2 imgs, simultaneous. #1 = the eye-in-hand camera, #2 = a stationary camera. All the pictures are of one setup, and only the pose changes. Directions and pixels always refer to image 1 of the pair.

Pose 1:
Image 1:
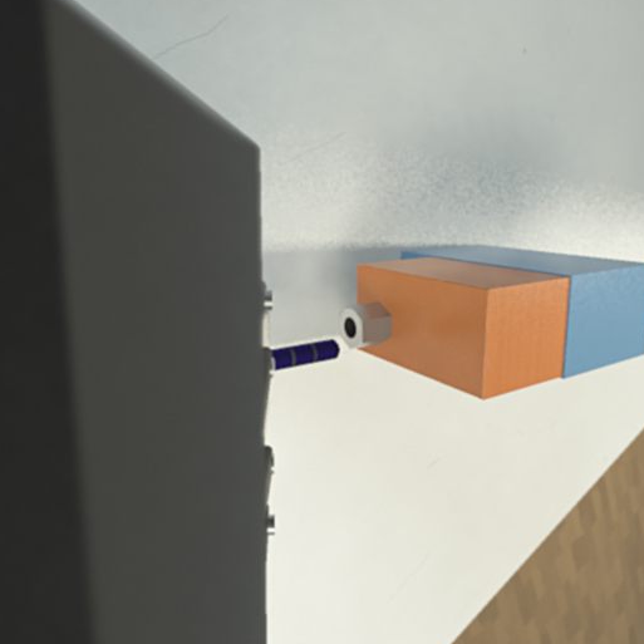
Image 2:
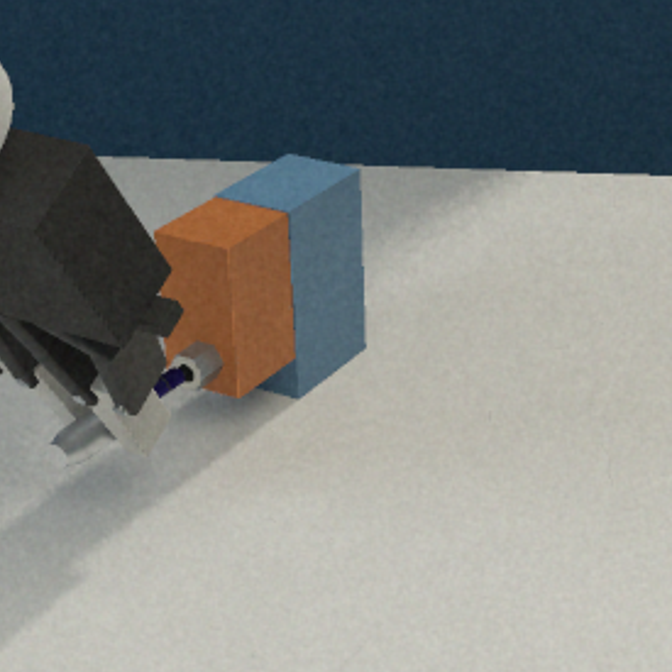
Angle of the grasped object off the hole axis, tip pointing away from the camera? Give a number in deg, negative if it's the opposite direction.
0
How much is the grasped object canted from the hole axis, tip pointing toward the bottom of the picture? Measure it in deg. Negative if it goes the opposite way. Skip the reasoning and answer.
0
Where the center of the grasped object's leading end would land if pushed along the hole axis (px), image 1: (359, 344)
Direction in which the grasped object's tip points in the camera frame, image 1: [0.85, -0.09, 0.52]
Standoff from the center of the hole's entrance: 9.1 mm

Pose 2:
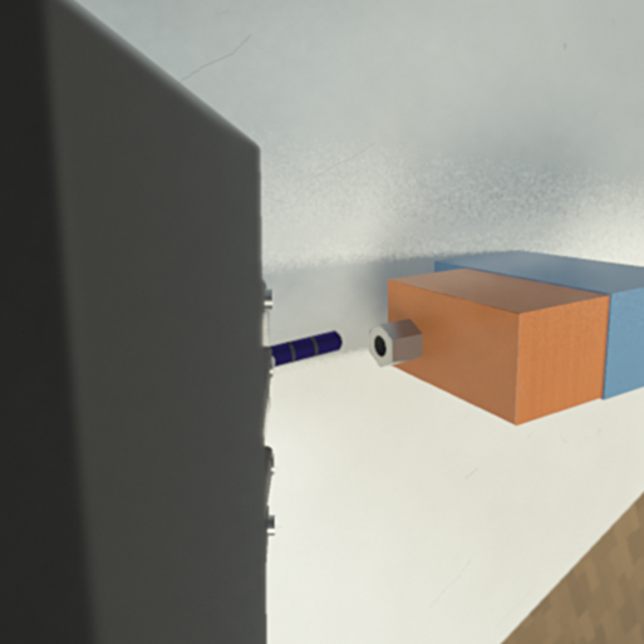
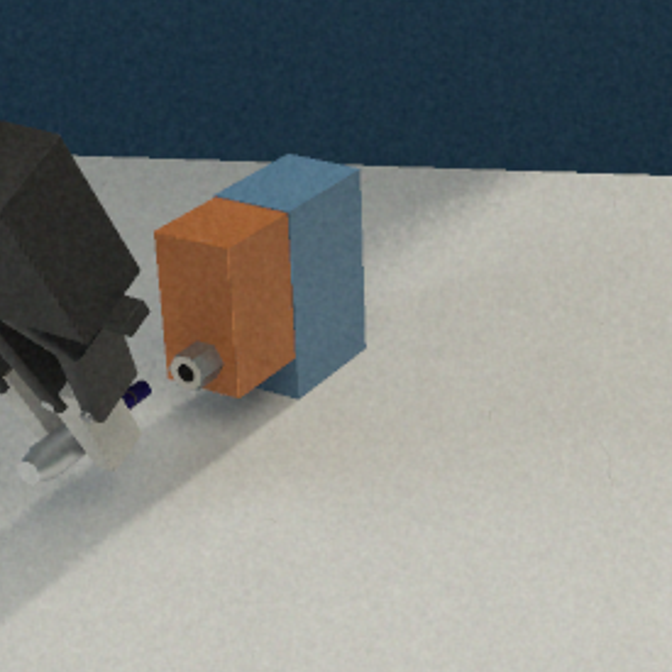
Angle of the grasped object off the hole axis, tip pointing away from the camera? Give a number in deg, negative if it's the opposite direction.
-1
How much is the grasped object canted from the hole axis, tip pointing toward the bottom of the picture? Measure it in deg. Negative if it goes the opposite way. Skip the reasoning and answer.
-3
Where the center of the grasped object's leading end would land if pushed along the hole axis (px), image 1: (381, 331)
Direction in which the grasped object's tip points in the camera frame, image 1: [0.88, -0.17, 0.44]
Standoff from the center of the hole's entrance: 15.9 mm

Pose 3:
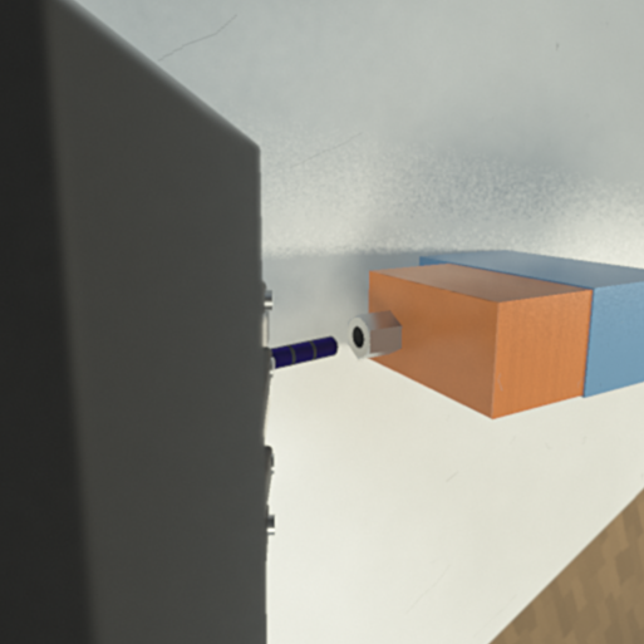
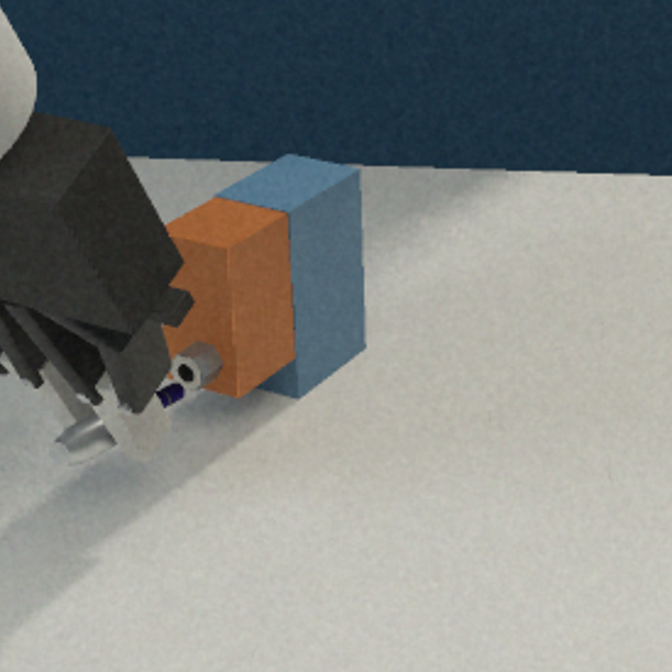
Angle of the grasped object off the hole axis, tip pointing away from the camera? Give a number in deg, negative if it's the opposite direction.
+6
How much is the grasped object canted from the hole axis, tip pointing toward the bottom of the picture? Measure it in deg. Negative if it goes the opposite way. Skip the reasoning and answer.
-3
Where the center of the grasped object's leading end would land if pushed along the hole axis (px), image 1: (354, 342)
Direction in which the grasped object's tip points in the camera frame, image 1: [0.83, -0.11, 0.55]
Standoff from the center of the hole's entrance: 7.3 mm

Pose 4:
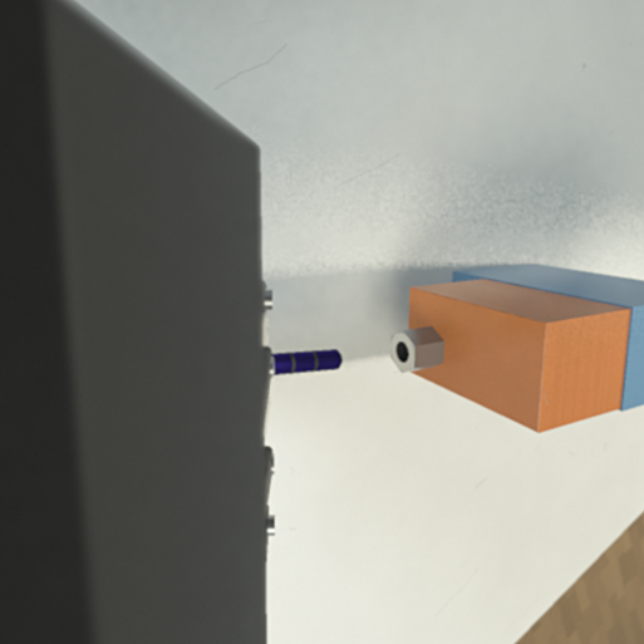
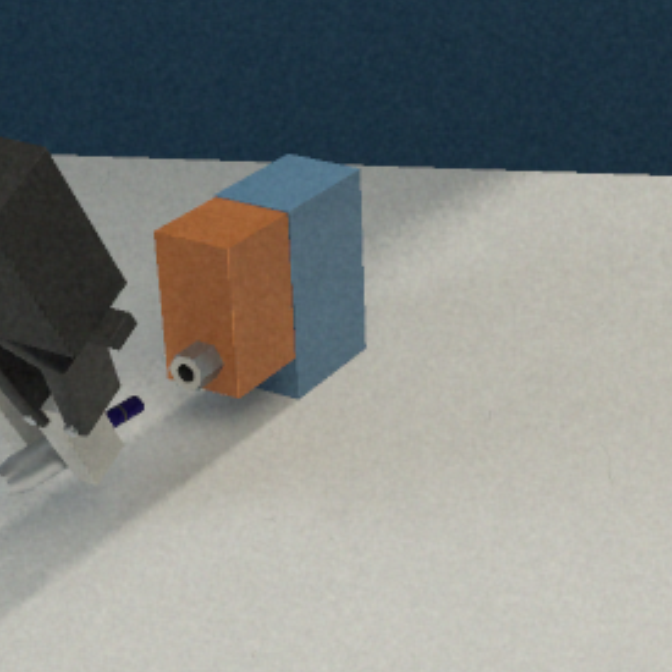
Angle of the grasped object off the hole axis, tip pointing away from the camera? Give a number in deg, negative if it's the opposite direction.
+1
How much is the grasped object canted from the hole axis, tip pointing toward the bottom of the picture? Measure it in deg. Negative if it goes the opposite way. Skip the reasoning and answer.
+4
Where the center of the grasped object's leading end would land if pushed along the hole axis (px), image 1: (402, 348)
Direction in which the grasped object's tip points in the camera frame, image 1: [0.88, 0.00, 0.47]
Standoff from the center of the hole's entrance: 24.3 mm
